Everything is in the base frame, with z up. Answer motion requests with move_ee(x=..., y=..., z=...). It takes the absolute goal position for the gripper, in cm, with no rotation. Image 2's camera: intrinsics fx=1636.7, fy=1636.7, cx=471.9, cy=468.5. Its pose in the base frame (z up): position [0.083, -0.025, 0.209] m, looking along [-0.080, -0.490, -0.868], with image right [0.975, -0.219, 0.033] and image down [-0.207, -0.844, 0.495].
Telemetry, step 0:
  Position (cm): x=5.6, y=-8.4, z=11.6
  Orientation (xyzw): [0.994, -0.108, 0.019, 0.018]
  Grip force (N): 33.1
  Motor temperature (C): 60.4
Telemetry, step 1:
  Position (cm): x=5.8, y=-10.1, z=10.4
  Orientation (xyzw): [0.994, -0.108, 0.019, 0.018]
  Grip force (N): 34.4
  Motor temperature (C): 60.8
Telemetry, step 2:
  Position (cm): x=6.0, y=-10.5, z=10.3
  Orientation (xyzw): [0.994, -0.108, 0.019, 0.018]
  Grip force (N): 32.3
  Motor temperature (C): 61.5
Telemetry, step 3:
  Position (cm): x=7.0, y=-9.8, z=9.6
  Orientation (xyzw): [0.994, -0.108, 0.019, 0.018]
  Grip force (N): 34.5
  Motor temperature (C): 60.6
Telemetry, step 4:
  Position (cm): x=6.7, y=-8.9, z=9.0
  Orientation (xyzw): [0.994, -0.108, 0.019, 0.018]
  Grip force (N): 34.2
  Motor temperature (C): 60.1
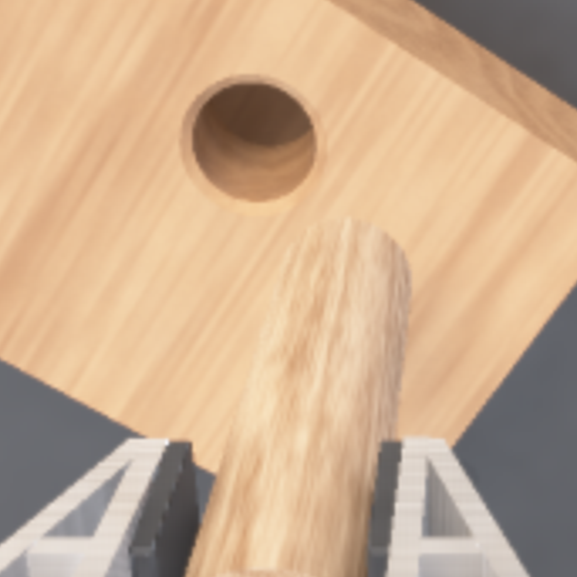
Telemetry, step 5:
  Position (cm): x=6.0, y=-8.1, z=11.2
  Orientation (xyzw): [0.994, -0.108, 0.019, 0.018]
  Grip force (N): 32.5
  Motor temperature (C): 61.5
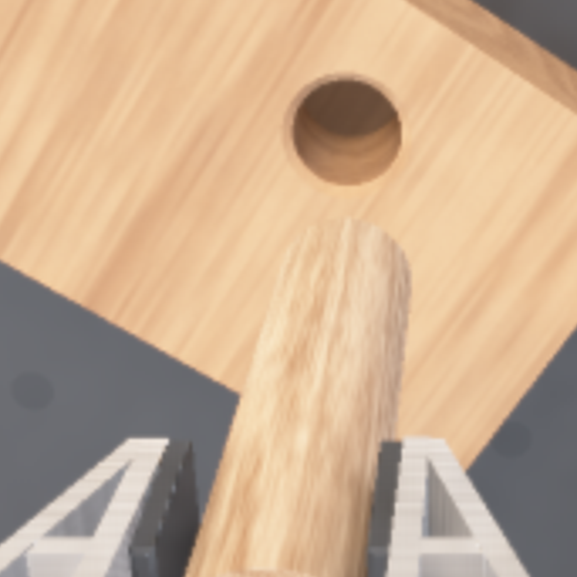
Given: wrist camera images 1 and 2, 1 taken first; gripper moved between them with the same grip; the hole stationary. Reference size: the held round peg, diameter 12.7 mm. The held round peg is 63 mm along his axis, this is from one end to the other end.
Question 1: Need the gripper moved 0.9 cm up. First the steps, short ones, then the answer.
Now at x=6.0, y=-8.1, z=11.2
Move by x=0.0, y=0.0, z=0.9
x: 6.0 + 0.0 = 6.0
y: -8.1 + 0.0 = -8.1
z: 11.2 + 0.9 = 12.1
Answer: move_ee(x=6.0, y=-8.1, z=12.1)
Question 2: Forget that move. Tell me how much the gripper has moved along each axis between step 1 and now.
x=0.2, y=2.0, z=0.8
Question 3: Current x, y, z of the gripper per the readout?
x=6.0, y=-8.1, z=11.2
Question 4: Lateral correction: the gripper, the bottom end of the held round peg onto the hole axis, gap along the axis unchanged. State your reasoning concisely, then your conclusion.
Now at x=6.0, y=-8.1, z=11.2
Move by x=-0.1, y=0.1, z=0.0
x: 6.0 - 0.1 = 5.9
y: -8.1 + 0.1 = -8.0
z: 11.2 + 0.0 = 11.2
Answer: move_ee(x=5.9, y=-8.0, z=11.2)
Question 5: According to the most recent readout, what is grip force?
32.5 N
